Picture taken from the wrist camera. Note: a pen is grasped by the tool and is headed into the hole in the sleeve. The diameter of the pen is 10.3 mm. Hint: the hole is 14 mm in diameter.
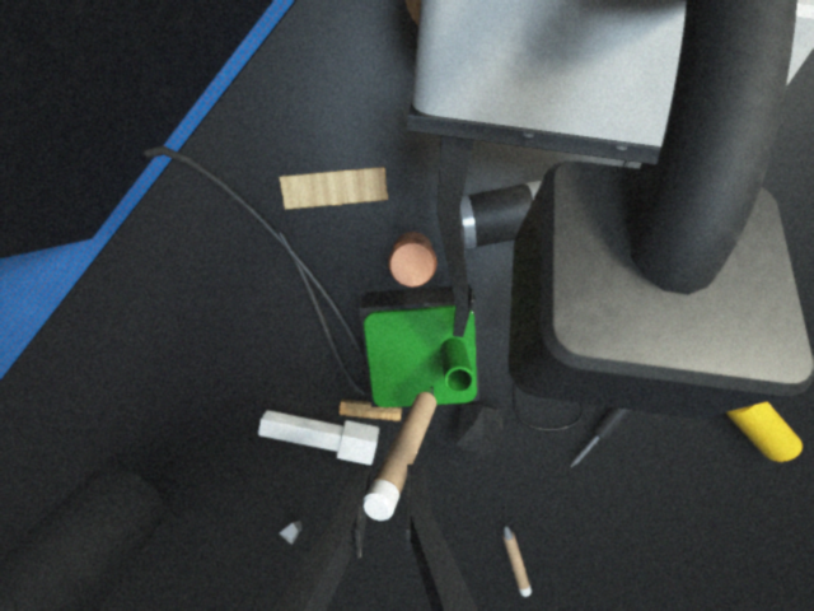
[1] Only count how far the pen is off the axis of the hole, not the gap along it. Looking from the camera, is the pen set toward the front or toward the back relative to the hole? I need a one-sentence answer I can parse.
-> It is set toward the front.
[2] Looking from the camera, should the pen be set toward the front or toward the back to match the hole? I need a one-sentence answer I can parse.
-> It should be set toward the back.
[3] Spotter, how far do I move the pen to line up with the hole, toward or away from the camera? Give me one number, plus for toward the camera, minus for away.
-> -10 mm
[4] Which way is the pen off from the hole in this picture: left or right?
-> left
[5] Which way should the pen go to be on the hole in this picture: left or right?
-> right
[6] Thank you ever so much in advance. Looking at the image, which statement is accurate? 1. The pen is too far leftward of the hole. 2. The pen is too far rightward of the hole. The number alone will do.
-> 1
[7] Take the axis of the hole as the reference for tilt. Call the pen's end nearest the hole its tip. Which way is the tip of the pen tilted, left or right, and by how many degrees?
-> Right, 14 degrees
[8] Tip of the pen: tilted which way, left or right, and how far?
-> 14° to the right
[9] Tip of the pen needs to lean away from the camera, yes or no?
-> No
